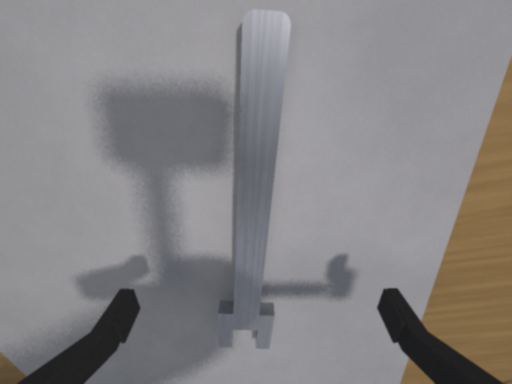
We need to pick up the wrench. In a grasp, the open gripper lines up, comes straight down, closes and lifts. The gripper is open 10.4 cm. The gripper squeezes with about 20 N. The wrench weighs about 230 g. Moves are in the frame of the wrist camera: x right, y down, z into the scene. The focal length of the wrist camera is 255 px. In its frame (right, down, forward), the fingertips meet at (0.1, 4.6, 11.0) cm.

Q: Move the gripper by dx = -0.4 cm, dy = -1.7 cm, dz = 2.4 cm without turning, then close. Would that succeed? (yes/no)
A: yes

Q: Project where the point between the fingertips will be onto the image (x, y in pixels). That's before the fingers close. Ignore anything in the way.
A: (250, 246)

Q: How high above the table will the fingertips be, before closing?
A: 0.3 cm
